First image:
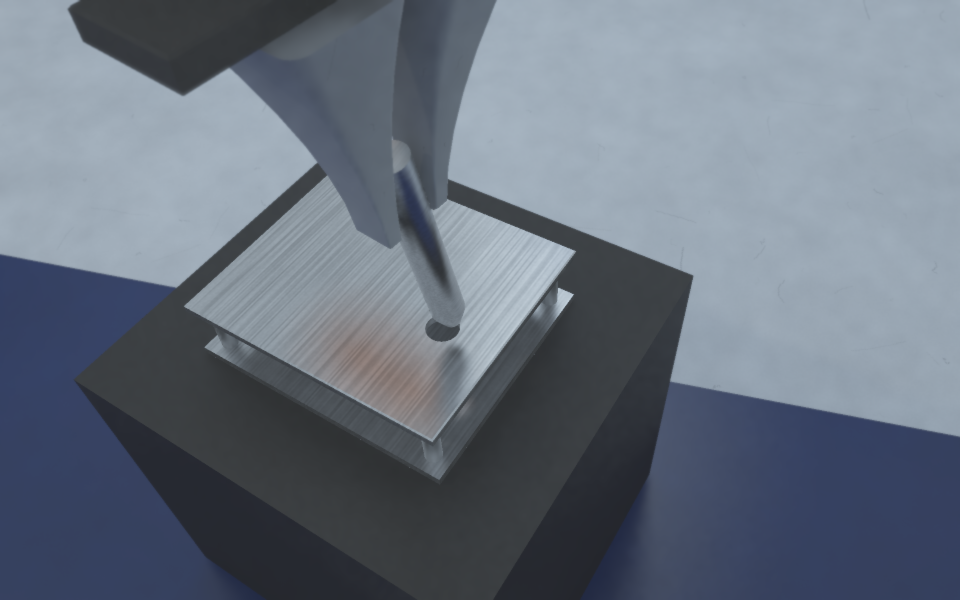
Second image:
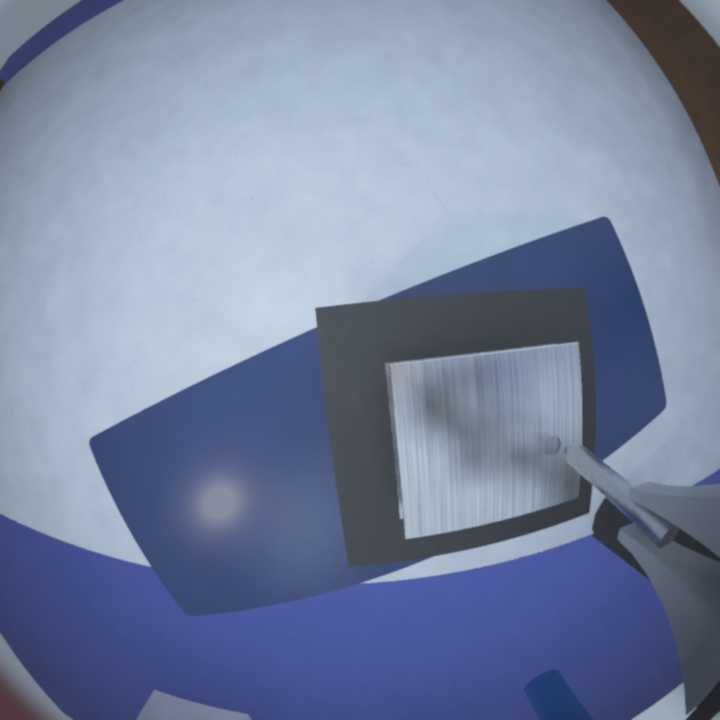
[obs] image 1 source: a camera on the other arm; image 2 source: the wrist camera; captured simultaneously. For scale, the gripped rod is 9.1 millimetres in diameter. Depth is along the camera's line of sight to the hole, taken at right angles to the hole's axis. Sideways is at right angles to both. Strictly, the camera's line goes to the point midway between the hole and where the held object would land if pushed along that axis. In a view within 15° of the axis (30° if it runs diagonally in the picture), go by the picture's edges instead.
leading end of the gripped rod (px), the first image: (452, 318)
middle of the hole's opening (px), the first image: (442, 327)
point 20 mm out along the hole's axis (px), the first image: (436, 278)
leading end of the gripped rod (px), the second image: (568, 448)
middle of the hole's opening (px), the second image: (552, 445)
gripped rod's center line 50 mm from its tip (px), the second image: (644, 513)
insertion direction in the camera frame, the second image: [0.00, -0.01, 1.00]
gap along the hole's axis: 6.9 mm
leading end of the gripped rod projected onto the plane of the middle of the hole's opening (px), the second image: (559, 445)
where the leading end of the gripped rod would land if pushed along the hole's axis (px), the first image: (453, 335)
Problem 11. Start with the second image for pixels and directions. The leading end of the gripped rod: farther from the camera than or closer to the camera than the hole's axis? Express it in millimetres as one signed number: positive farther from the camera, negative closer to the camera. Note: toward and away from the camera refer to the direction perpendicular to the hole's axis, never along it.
3.8
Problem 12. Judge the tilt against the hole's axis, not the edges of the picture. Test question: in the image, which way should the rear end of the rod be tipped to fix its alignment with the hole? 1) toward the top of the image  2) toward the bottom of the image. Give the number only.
1
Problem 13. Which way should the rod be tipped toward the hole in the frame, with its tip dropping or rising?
dropping
